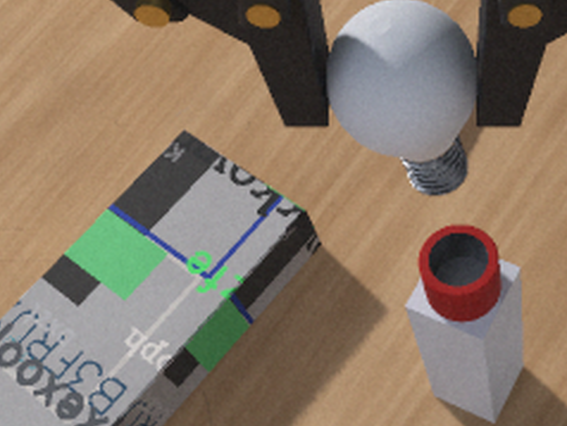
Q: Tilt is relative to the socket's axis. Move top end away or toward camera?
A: toward

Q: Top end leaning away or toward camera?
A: away

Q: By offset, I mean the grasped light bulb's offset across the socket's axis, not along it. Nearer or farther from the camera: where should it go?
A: nearer

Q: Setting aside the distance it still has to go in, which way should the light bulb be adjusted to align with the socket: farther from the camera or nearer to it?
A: Nearer

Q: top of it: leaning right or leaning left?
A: left
